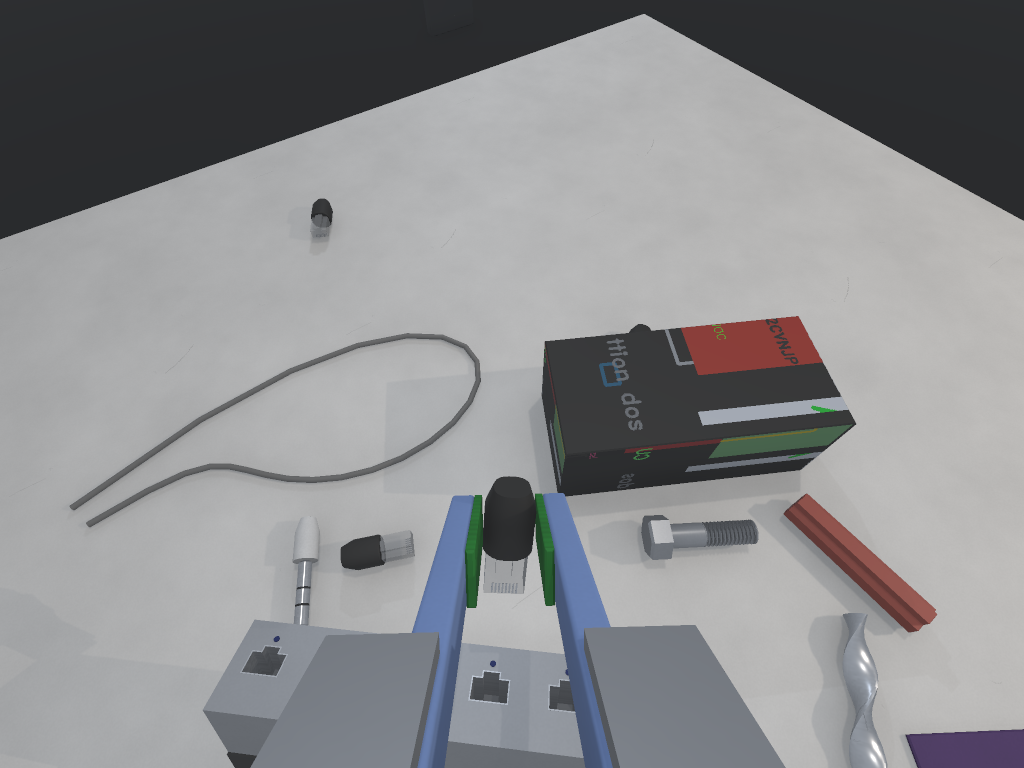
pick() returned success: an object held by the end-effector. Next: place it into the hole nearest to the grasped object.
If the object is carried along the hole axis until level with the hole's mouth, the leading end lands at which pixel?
(501, 666)
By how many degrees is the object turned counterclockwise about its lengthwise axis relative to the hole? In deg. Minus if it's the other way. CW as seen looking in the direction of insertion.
7
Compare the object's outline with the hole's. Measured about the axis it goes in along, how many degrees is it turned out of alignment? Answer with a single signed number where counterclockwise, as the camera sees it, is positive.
+7 degrees
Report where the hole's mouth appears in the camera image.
(489, 690)
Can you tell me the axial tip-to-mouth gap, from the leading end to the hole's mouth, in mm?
43.9 mm
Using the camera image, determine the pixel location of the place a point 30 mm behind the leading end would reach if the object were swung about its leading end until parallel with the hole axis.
(505, 513)
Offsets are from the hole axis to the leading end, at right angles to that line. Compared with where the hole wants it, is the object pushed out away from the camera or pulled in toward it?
Pushed out
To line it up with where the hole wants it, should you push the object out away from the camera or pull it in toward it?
Pull in
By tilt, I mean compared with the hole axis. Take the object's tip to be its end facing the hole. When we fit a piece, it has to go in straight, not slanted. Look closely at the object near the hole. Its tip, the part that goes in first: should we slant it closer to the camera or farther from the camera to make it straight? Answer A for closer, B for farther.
B
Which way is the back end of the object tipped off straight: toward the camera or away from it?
The back end is tipped away from the camera.
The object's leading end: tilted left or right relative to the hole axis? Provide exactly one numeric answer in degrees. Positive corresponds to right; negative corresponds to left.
-3
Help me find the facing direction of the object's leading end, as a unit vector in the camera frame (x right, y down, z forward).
[-0.08, 0.93, 0.37]
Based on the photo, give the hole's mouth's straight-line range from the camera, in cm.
19.2 cm
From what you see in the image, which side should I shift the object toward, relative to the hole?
The left
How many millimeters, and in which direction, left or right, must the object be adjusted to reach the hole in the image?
3.8 mm, left
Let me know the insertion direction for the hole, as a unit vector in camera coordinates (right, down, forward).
[-0.02, 0.85, 0.53]
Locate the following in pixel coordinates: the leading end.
(503, 585)
